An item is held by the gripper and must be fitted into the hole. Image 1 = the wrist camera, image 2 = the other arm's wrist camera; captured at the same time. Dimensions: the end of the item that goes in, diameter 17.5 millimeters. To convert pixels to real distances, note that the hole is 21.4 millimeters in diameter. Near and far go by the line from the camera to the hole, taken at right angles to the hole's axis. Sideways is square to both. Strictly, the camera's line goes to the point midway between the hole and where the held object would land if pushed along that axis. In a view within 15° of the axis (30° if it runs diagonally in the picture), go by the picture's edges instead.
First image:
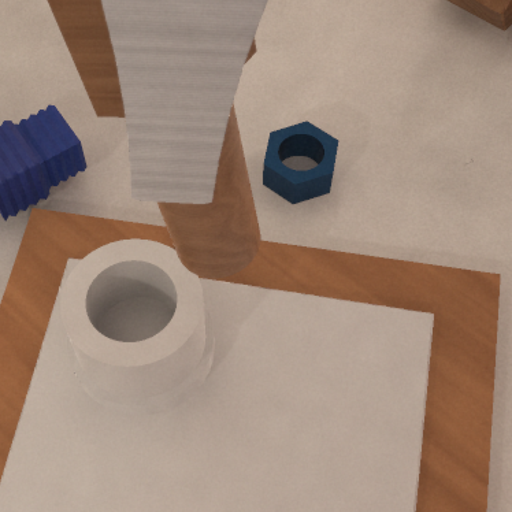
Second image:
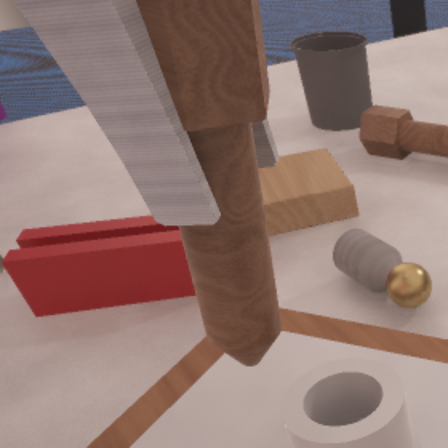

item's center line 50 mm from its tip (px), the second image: [214, 179]
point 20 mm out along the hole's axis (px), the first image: [120, 256]
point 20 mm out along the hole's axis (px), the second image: [328, 340]
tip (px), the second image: [250, 360]
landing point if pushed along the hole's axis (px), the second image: [264, 396]
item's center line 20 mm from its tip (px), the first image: [210, 216]
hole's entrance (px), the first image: [131, 300]
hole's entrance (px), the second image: [343, 397]
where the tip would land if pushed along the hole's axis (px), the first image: [225, 293]
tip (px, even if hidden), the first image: [225, 265]

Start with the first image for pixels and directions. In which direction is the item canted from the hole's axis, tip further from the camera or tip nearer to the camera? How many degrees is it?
nearer, 0.7 degrees

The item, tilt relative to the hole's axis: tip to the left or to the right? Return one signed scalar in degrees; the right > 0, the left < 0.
7.6
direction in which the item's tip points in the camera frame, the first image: [0.25, 0.44, 0.86]
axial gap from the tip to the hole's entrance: 13 mm

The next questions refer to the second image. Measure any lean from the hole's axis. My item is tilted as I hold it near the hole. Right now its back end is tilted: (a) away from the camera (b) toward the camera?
b
